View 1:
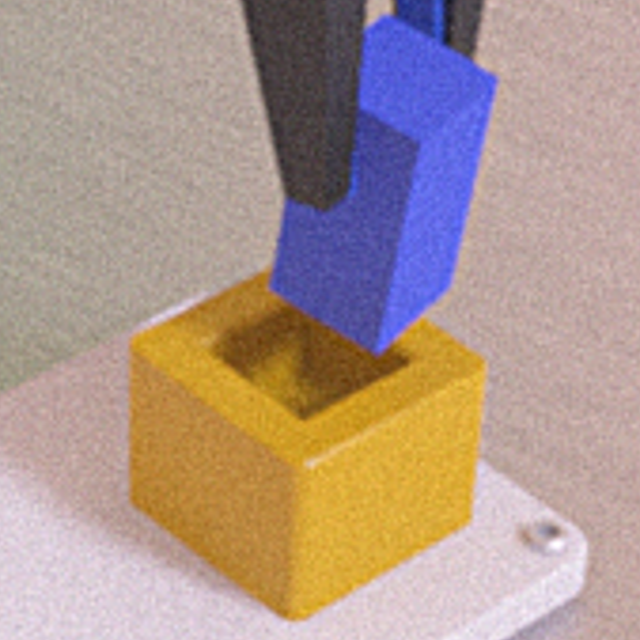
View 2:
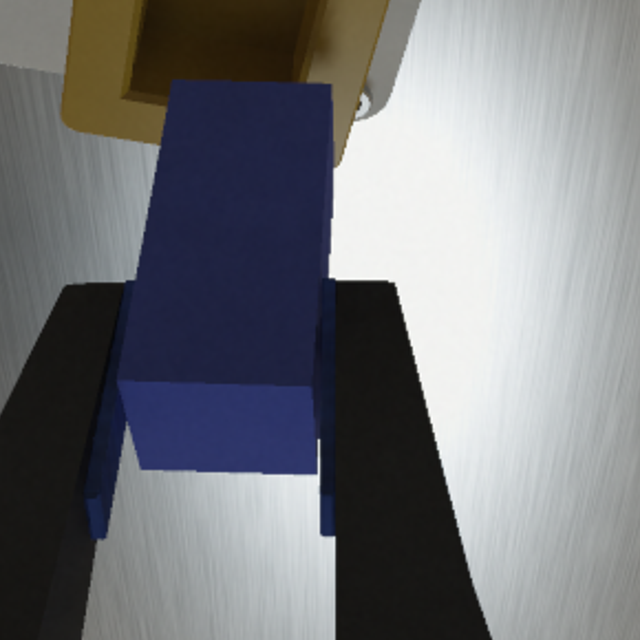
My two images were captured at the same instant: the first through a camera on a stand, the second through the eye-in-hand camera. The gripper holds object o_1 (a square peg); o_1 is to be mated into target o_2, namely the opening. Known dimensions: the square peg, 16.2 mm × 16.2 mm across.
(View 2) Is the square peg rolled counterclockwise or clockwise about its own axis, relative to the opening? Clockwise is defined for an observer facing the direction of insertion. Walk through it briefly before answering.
Across its tip, its midline runs from [180, 130] to [333, 134]
Matched to the opening, that would run from [180, 120] to [332, 145]
So it's rolled about 13° counterclockwise
Answer: Counterclockwise
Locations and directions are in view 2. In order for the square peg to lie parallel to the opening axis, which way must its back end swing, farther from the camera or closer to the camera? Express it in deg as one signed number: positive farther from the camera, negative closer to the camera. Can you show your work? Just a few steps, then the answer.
If it were straight, the square peg would be seen about 42° from end-on
It's seen about 51° from end-on
Its back end leans 51 - 42 = 9° farther from the camera, so its tip points closer to the camera
Answer: -9
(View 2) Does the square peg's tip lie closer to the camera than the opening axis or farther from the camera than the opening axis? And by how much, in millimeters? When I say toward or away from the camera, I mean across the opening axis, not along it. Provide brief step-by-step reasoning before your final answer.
View 2: tip at [256, 132], opening at [221, 46]
View 1: tip at [360, 288], opening at [308, 350]
Let g be the gap along the axis, d the offset away from view 2's camera, and s the offset to the right in view 2
s ≈ 4.8 mm
In view 2 it looks 8.5 mm out along the axis: 0.63 g + 0.78 d - 0.02 s = 8.5
In view 1 it looks 7.9 mm out along the axis: 0.79 g - 0.4 d + 0.45 s = 7.9
Solving: g = 9.1 mm, d = 3.7 mm
Answer: Farther, 3.7 mm
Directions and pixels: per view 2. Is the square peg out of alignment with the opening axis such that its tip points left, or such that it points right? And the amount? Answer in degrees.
Right, 1°
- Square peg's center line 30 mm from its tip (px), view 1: [398, 98]
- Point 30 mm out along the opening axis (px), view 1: [318, 148]
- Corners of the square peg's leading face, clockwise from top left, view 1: [268, 289], [344, 224], [450, 287], [376, 354]
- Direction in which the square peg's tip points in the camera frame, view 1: [-0.18, 0.64, 0.75]
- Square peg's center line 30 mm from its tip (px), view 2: [225, 395]
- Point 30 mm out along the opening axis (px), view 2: [191, 253]
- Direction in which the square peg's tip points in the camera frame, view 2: [0.04, -0.70, 0.71]
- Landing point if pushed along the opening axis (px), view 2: [262, 77]
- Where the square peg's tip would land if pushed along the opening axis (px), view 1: [356, 347]
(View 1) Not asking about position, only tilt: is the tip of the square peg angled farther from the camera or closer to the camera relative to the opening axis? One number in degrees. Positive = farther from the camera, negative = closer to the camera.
6
